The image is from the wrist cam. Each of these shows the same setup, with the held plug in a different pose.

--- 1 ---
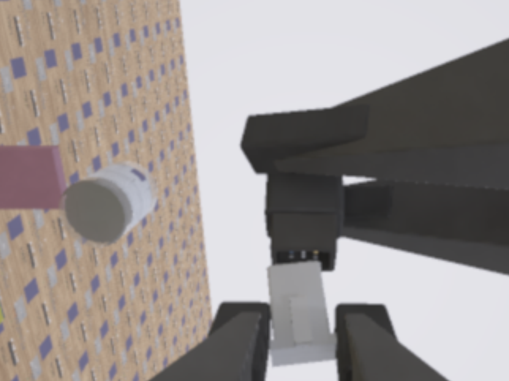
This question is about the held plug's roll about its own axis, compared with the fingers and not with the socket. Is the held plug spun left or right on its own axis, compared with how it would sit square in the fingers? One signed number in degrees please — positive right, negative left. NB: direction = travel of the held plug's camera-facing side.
0
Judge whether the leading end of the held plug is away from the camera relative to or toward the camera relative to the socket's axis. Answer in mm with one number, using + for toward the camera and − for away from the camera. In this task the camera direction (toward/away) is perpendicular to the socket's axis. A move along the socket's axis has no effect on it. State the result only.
1.8
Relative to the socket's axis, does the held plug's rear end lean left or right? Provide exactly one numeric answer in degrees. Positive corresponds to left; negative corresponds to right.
-7
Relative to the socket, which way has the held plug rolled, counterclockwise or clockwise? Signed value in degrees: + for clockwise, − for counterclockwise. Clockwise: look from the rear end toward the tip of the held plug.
0
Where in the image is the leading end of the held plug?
(293, 272)
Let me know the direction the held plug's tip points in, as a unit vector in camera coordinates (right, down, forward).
[-0.12, -0.82, 0.55]
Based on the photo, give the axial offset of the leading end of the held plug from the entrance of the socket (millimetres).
3.6 mm

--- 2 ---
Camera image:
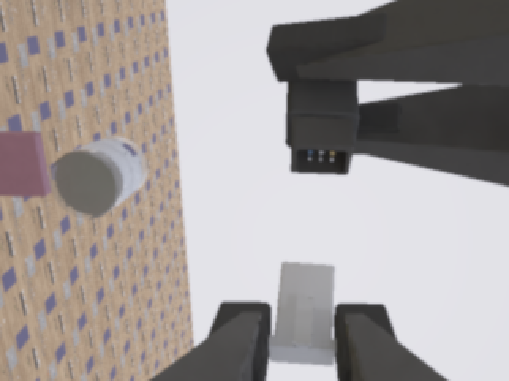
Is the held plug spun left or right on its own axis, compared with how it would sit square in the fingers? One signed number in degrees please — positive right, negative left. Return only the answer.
0
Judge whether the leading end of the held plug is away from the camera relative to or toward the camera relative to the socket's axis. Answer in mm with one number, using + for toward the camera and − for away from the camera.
-0.3
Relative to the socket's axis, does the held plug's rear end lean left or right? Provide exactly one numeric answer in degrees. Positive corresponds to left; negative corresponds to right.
3
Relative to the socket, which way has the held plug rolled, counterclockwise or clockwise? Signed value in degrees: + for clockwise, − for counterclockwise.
-2
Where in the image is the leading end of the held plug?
(308, 272)
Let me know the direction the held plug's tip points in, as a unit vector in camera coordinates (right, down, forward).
[0.06, -0.84, 0.54]
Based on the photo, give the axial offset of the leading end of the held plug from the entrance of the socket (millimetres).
27.4 mm

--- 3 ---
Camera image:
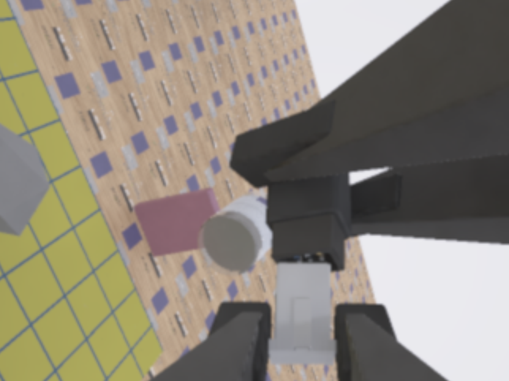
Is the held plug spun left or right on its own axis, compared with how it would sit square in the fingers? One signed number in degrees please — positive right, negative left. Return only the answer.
0
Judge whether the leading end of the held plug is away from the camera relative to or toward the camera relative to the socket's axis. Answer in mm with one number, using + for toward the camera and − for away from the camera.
4.1
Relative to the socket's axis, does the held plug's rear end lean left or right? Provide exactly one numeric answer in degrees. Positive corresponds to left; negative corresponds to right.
0
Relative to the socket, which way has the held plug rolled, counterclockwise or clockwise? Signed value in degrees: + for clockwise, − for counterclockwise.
18
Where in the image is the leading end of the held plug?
(303, 271)
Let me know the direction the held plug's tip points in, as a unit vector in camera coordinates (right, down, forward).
[0.01, -0.87, 0.50]
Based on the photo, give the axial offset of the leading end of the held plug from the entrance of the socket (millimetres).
3.7 mm

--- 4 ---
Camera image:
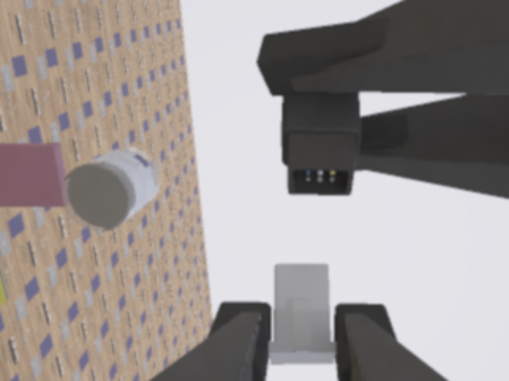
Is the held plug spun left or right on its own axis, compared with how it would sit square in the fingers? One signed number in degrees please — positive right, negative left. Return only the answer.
0
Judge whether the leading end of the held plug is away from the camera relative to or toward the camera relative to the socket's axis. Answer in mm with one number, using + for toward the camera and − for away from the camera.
-6.6
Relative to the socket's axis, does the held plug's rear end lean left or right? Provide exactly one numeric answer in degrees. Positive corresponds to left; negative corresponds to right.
-1
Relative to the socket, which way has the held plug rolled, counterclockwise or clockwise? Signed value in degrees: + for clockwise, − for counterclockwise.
0
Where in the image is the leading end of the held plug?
(301, 270)
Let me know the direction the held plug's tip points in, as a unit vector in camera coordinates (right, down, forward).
[-0.01, -0.89, 0.46]
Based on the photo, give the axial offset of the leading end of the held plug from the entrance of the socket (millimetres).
16.9 mm

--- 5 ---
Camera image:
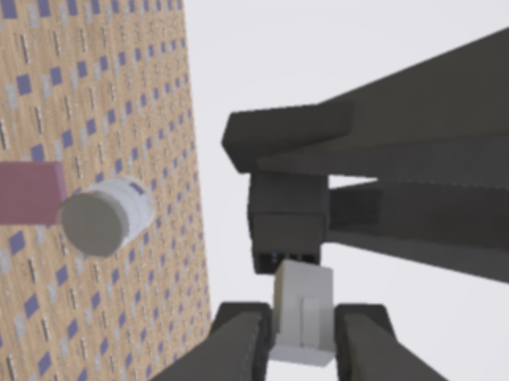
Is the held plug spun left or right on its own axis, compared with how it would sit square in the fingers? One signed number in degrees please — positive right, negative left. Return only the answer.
18
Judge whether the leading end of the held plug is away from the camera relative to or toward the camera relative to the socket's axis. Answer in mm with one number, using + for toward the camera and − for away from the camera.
-2.4
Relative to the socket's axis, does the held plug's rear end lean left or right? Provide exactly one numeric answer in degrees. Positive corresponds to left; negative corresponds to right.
0
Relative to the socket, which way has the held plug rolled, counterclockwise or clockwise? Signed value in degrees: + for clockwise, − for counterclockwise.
18
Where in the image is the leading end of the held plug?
(303, 271)
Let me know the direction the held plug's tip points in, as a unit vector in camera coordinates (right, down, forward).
[0.02, -0.84, 0.54]
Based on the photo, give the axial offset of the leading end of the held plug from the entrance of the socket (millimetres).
0.2 mm

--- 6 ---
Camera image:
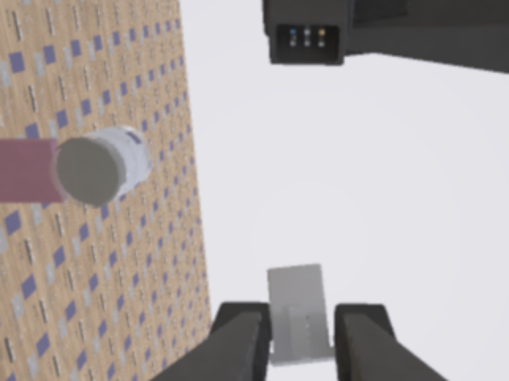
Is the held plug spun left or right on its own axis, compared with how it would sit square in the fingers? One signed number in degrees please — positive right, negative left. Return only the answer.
-4
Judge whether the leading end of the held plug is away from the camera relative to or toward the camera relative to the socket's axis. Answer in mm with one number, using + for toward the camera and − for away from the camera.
-31.0
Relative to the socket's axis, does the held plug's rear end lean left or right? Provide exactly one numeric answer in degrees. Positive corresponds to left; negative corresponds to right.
-7
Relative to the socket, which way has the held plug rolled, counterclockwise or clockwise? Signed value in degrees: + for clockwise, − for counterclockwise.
-4
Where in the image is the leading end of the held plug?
(295, 270)
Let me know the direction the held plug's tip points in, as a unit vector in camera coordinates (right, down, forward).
[-0.10, -0.95, 0.29]
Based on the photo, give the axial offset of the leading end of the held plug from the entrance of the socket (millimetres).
28.1 mm

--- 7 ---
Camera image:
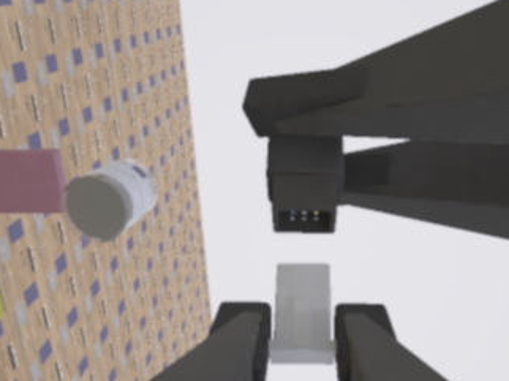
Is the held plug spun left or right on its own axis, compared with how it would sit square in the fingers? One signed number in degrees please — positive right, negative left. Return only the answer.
0
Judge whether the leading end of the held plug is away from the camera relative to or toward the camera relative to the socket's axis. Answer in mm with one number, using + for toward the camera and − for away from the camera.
0.0
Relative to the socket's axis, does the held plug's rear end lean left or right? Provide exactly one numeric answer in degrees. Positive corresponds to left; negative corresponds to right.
0
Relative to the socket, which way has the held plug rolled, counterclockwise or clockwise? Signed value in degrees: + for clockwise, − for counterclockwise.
0
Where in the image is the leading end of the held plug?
(303, 271)
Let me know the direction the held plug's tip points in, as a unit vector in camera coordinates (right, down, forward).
[0.01, -0.87, 0.50]
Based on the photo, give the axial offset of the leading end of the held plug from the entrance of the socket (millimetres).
11.7 mm

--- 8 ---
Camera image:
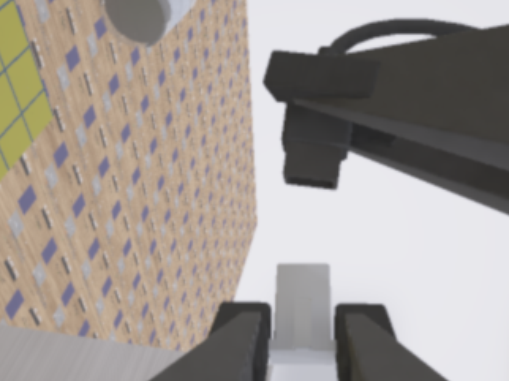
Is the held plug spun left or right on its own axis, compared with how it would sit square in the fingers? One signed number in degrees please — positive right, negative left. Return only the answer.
0
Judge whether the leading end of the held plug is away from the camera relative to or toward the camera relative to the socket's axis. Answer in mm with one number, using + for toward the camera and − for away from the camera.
22.4
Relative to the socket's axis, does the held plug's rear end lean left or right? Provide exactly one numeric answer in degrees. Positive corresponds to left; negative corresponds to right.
-6
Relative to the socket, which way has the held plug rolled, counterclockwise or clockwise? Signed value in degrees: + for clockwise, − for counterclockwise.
0
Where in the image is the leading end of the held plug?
(303, 271)
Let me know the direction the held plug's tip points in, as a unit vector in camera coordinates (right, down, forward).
[0.01, -0.87, 0.50]
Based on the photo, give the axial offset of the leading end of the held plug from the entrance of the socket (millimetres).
23.6 mm
